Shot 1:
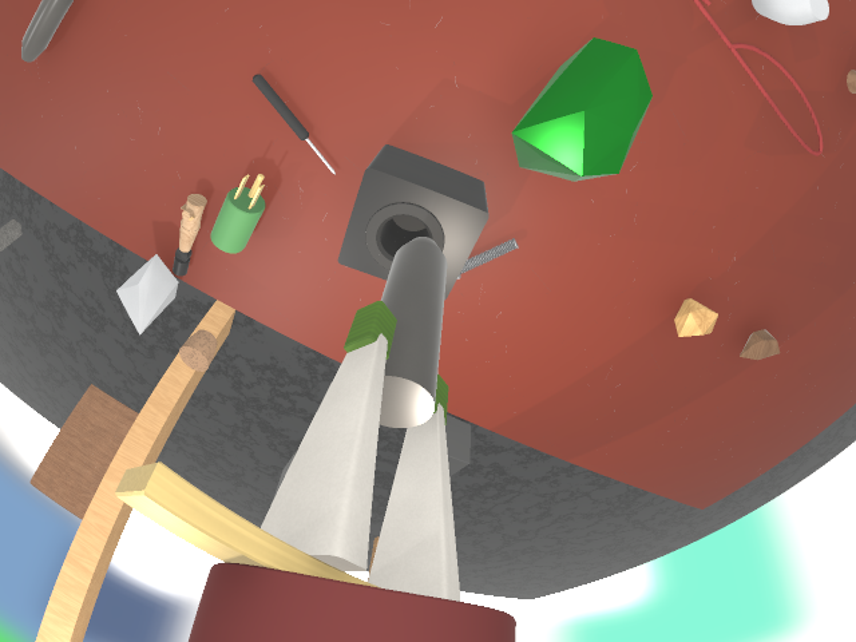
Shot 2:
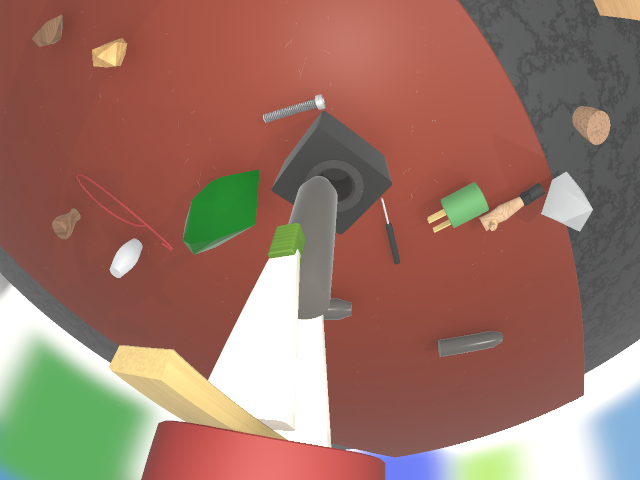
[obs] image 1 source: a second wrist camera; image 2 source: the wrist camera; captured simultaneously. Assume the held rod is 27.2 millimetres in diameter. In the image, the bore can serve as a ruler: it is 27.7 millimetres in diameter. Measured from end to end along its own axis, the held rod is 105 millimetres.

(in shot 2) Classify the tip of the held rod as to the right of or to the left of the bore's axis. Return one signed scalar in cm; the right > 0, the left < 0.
-1.07
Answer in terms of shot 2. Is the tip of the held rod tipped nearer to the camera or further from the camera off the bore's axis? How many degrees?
0 degrees
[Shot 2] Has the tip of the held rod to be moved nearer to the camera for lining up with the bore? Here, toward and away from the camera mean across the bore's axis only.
No
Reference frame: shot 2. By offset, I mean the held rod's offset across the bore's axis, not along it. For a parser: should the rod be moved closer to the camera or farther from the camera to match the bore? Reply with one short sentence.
It should be moved farther from the camera.
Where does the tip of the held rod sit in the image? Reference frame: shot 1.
(423, 249)
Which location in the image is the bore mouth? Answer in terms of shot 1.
(404, 240)
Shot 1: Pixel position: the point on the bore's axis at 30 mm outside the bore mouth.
(396, 268)
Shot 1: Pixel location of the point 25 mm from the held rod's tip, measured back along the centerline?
(418, 274)
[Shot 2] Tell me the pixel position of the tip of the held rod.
(319, 185)
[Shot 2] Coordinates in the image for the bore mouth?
(334, 187)
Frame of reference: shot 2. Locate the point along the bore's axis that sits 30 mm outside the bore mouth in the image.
(331, 209)
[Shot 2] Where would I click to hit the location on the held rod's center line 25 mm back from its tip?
(316, 203)
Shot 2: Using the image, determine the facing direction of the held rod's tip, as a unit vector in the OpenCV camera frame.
[0.08, -0.62, 0.78]
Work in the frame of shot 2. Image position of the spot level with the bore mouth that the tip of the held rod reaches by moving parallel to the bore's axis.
(320, 181)
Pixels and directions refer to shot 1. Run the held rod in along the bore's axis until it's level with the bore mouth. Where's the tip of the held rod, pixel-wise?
(424, 244)
